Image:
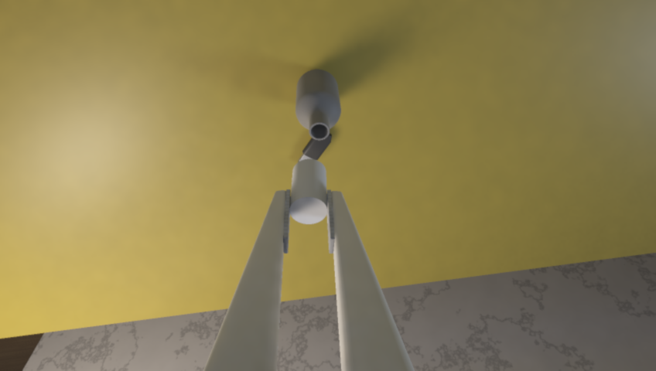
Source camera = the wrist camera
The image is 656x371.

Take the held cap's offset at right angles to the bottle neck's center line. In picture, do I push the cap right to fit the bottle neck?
Yes

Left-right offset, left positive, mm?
7 mm

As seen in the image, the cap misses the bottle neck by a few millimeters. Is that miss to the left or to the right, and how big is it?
To the left, 7 mm

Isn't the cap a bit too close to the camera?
Yes
